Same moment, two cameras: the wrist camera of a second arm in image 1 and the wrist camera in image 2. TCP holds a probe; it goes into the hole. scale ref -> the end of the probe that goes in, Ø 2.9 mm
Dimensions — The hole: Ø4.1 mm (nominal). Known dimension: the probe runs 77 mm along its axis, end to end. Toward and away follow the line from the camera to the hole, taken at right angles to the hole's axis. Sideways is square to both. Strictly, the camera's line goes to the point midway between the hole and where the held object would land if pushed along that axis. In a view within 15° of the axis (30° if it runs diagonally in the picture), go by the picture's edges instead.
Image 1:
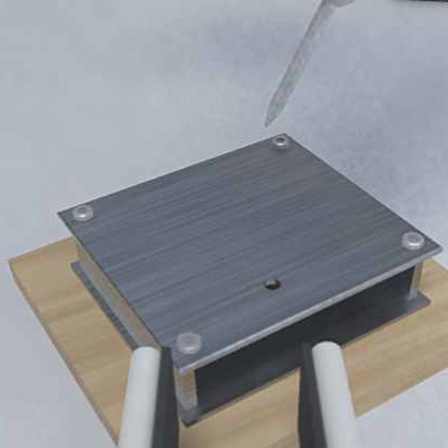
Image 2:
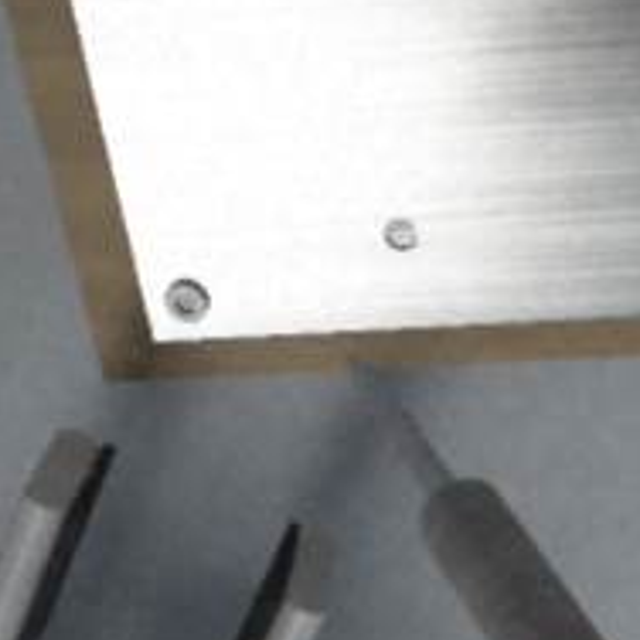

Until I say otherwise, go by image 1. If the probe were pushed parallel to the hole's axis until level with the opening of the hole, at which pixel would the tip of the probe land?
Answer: (264, 276)
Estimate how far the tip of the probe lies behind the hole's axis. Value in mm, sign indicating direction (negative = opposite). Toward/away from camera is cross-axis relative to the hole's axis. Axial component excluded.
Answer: 2.9
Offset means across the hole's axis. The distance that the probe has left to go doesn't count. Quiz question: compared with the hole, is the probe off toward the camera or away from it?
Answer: Away from it
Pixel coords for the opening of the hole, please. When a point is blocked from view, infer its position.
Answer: (272, 284)
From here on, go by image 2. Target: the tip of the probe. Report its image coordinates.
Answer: (351, 354)
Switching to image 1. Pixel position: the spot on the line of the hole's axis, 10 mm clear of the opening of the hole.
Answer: (272, 251)
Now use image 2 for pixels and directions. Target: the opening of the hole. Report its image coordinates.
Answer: (400, 234)
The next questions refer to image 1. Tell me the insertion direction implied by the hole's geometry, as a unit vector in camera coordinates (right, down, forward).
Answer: [0.03, 0.71, 0.71]
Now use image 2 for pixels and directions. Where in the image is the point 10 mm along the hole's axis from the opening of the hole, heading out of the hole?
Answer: (390, 268)
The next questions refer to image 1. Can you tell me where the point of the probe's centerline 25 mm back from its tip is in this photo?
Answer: (327, 7)
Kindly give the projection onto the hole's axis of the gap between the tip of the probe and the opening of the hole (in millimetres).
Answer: 39.3 mm
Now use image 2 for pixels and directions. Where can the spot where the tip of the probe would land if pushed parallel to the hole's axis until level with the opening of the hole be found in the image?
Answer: (397, 205)
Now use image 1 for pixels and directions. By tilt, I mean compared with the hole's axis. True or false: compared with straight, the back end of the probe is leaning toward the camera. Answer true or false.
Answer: false
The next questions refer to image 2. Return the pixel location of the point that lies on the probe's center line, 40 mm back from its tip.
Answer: (514, 596)
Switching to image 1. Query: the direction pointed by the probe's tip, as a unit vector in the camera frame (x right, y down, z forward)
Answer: [-0.42, 0.71, 0.56]
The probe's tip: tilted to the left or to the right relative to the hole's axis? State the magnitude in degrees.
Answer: Left, 26°
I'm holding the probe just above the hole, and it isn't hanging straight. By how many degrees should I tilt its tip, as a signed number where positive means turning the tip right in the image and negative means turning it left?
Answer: 26°
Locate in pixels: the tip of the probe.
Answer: (265, 128)
